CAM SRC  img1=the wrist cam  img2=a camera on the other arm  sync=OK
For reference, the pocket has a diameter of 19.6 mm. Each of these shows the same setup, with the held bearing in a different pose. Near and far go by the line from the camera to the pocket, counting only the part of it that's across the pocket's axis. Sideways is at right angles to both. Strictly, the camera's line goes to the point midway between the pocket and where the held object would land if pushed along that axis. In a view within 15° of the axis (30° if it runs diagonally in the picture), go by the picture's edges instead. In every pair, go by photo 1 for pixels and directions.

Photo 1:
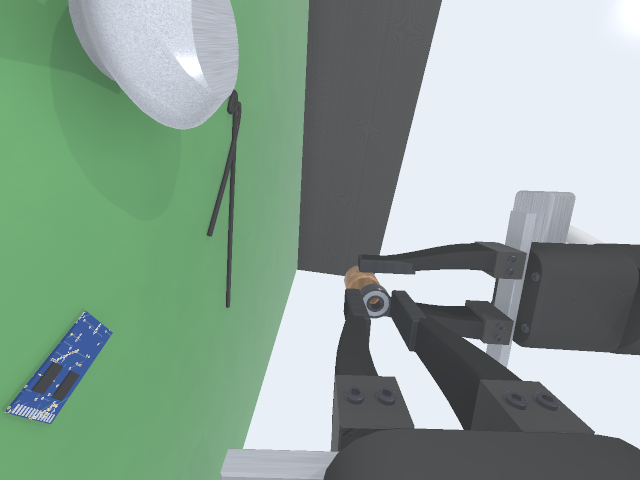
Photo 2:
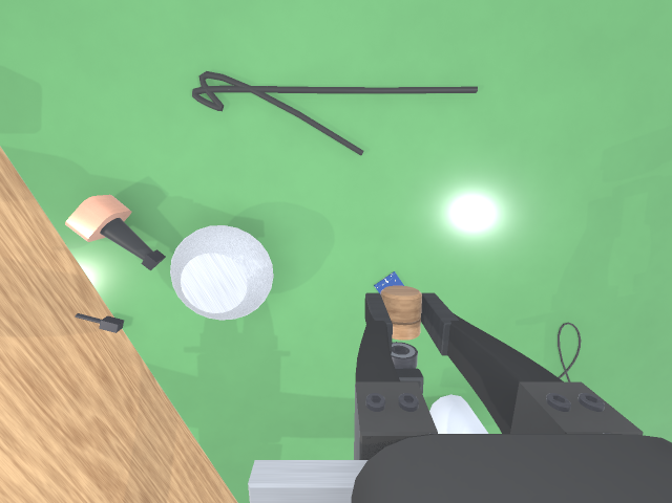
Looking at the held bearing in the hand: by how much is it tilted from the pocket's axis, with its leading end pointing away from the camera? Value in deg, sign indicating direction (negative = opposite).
0

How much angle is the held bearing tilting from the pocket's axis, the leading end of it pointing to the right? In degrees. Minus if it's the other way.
0

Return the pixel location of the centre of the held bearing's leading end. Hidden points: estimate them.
(372, 298)

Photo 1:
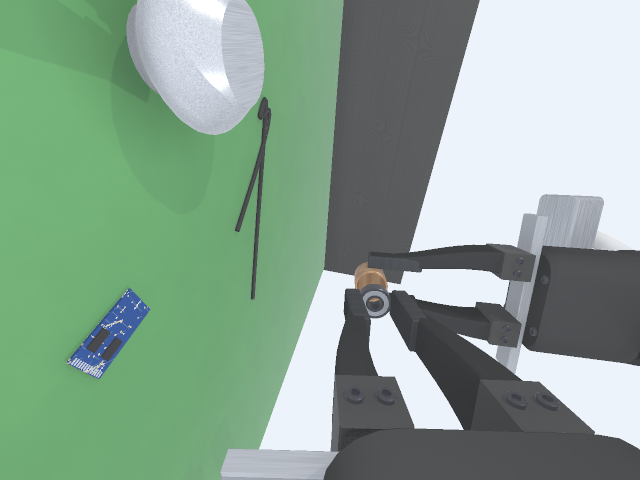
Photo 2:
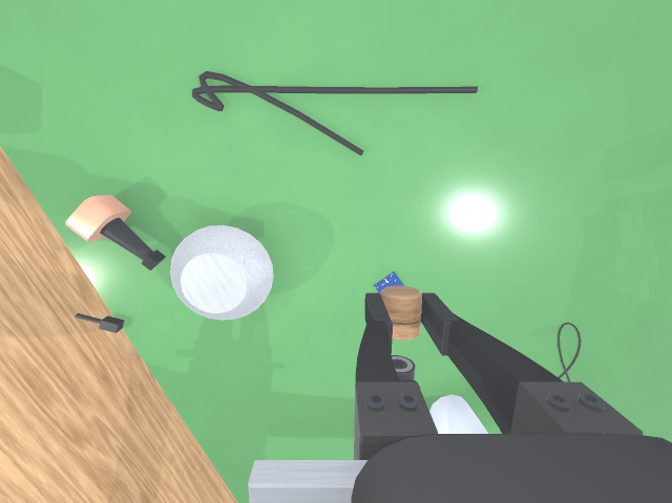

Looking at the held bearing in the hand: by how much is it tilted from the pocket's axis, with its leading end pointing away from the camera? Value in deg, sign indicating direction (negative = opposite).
0

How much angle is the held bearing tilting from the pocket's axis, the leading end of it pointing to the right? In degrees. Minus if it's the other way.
0

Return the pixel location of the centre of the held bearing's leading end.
(373, 298)

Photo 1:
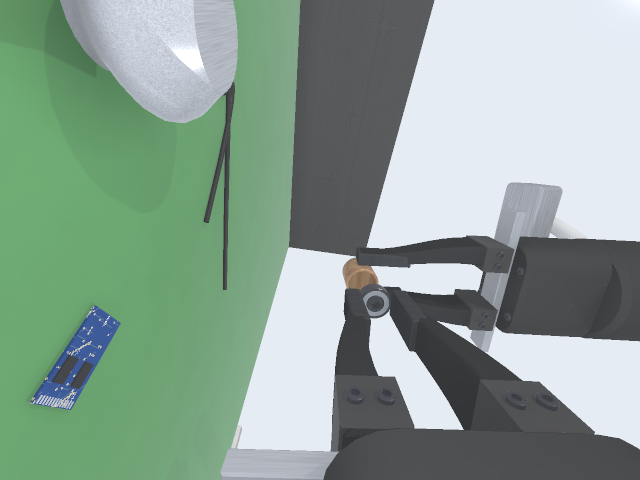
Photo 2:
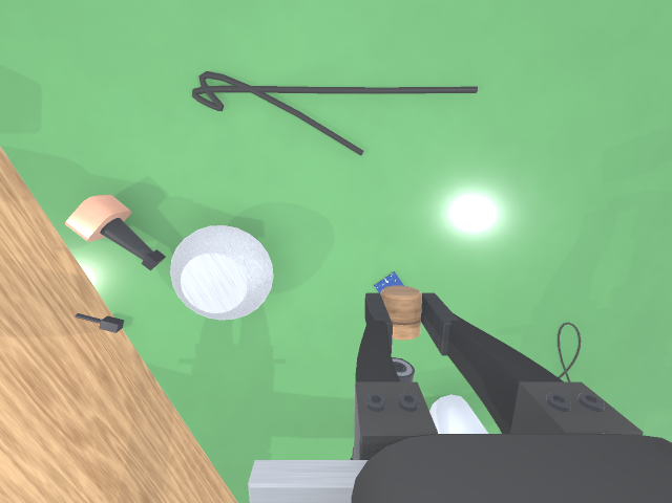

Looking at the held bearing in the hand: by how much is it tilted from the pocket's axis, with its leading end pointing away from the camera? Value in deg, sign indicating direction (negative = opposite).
+6

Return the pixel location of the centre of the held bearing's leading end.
(372, 298)
